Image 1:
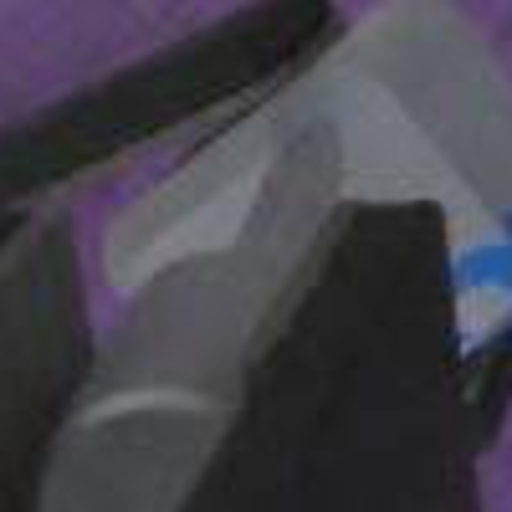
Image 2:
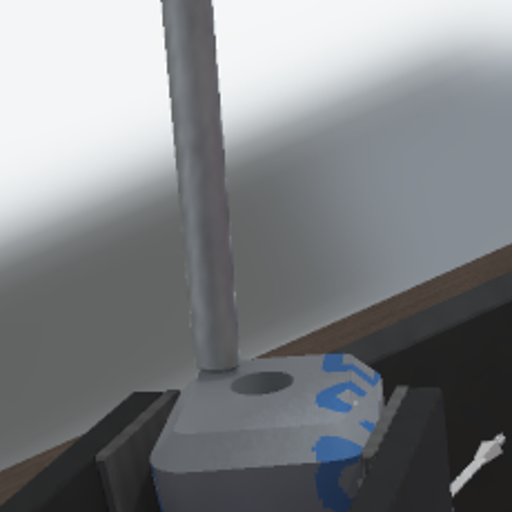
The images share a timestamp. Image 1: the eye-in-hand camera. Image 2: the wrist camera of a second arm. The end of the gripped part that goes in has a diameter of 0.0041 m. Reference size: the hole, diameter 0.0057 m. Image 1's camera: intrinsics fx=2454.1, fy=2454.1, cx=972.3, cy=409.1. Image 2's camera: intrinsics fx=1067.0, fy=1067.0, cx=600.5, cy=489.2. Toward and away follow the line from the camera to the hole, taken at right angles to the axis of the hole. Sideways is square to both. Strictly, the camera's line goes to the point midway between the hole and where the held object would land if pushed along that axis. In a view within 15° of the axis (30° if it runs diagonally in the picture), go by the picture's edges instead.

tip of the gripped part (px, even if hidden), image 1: [310, 164]
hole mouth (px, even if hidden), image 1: [319, 250]
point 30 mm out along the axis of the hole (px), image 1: [169, 429]
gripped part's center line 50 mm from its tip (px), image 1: [189, 463]
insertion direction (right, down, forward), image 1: [-0.01, -0.35, 0.94]
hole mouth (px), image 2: [262, 382]
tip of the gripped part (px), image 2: [218, 369]
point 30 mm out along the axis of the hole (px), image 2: [201, 33]
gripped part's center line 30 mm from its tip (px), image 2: [189, 25]
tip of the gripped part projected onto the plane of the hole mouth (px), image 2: [219, 373]
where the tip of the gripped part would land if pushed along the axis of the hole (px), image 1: [312, 162]

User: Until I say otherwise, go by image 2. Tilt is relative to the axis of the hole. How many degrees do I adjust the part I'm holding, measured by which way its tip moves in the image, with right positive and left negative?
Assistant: 5.5°

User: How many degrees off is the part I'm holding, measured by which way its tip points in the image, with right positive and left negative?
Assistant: -5.5°

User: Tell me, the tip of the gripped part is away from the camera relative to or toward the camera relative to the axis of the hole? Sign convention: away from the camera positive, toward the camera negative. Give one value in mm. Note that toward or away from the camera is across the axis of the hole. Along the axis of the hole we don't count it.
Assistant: 4

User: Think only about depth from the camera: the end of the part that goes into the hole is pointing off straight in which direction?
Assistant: Toward the camera
